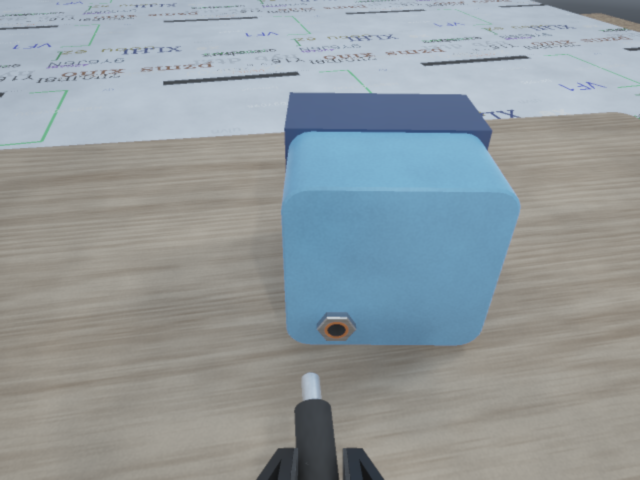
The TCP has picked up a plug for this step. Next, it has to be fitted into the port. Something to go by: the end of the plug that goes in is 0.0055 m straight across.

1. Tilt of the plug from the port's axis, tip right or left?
Left
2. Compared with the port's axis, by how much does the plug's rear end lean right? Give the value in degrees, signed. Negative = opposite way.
+5
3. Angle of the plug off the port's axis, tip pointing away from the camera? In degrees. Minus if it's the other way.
-1
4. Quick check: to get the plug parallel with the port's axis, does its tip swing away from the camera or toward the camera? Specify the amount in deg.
Away, 1°
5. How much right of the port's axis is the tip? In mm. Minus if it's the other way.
-8
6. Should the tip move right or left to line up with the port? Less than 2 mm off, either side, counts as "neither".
Right
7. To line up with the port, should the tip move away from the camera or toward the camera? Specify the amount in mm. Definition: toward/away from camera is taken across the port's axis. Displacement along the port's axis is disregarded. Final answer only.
0 mm
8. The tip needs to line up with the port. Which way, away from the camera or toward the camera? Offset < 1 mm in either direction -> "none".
none
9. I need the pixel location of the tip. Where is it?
(310, 376)
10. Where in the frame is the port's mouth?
(336, 330)
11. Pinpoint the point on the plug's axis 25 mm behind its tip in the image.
(316, 458)
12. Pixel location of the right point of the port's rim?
(345, 330)
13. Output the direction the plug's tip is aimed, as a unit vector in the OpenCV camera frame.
[-0.08, -0.59, 0.80]
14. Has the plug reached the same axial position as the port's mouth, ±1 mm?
No
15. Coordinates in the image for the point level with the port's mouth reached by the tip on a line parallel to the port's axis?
(311, 329)
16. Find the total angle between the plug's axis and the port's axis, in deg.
5°
